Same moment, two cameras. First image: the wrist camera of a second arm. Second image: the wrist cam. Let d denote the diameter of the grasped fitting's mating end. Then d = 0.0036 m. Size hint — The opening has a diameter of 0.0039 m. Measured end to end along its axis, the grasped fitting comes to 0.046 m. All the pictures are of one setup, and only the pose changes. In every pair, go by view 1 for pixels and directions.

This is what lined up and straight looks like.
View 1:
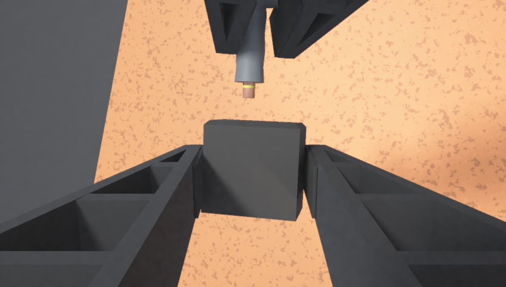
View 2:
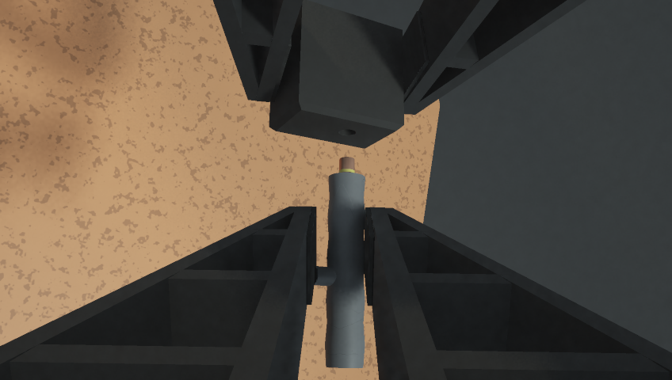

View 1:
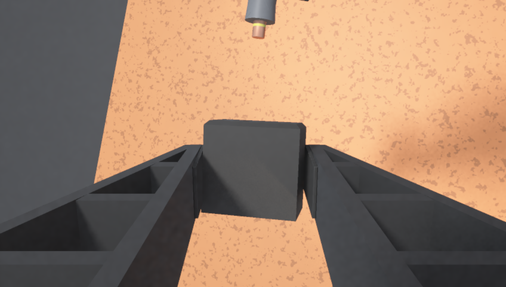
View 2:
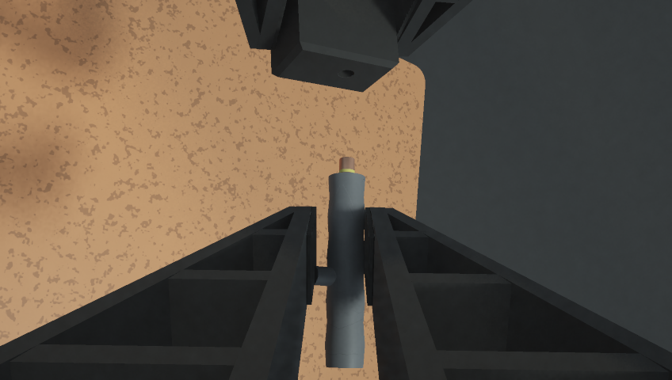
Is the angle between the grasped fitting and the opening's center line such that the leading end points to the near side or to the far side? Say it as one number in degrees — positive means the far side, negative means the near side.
-1
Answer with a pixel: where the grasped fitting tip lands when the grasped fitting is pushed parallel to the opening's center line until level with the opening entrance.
(254, 121)
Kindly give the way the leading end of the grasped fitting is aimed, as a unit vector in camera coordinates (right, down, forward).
[-0.11, 0.99, 0.05]

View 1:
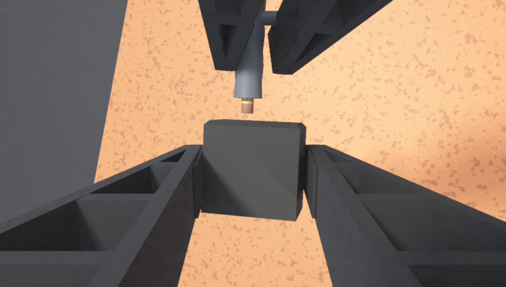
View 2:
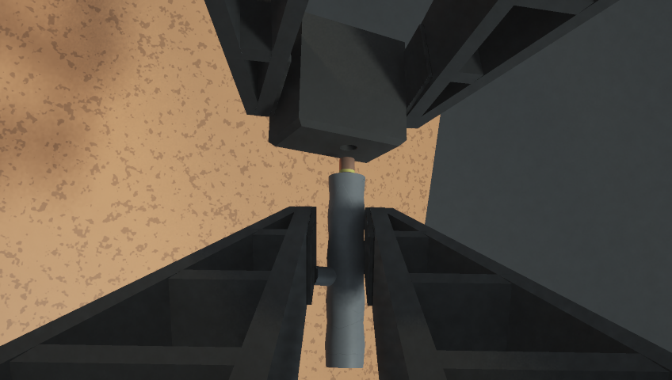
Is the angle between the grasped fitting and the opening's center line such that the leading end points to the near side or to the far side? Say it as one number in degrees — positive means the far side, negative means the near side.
0
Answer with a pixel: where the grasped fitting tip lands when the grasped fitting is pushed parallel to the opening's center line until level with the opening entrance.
(246, 120)
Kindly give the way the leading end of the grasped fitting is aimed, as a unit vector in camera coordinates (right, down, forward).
[-0.04, 1.00, 0.08]
